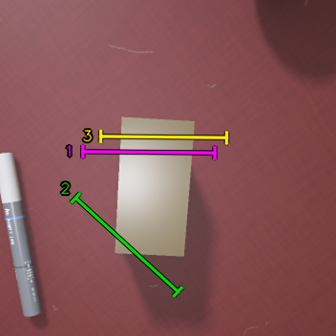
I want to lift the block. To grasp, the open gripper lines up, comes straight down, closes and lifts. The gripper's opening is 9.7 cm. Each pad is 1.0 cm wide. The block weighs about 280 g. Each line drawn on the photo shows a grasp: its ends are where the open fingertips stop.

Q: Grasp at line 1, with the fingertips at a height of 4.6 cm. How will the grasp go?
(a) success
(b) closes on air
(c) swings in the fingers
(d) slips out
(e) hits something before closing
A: a
